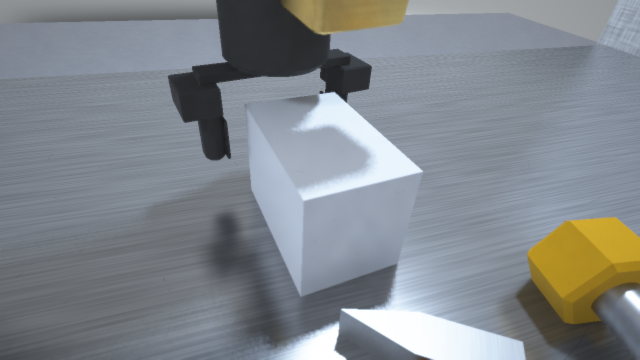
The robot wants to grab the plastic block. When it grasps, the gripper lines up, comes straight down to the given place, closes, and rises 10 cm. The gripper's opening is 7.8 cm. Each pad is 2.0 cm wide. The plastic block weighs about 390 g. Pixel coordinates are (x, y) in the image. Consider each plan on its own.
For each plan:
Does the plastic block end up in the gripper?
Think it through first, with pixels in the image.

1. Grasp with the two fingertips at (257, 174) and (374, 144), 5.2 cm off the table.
Way in: clear.
The fingers overlap it by 1.6 cm from their tips.
Width at the pads: 6.4 cm
Once gripped, the pads press on it head-on.
Weight: about 390 g
Center of mass: (319, 182), 0.2 cm horizontally from the middle of where it's gripped
The pads can hold that.
Answer: Yes

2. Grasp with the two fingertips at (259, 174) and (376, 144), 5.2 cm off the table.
Way in: clear.
The fingers overlap it by 1.6 cm from their tips.
Width at the pads: 6.4 cm
Once gripped, the pads press on it head-on.
Weight: about 390 g
Center of mass: (319, 182), 0.2 cm horizontally from the middle of where it's gripped
The pads can hold that.
Answer: Yes

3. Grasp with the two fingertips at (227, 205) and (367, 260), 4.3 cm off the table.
Way in: clear.
The fingers overlap it by 2.6 cm from their tips.
They meet a corner or a slope.
That's too steep for friction to hold.
Answer: No

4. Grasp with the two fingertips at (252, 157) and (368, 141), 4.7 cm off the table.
Way in: clear.
The fingers overlap it by 2.2 cm from their tips.
Width at the pads: 6.4 cm
Once gripped, the pads press on it head-on.
Weight: about 390 g
Center of mass: (319, 182), 1.9 cm horizontally from the middle of where it's gripped
The pads can hold that.
Answer: Yes

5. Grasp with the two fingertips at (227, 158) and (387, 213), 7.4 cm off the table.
Way in: clear.
Between the pads: nothing. They close 0.5 cm short of it.
Answer: No

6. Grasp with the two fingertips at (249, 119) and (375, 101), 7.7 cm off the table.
Way in: clear.
Between the pads: nothing. They close 0.9 cm short of it.
Answer: No
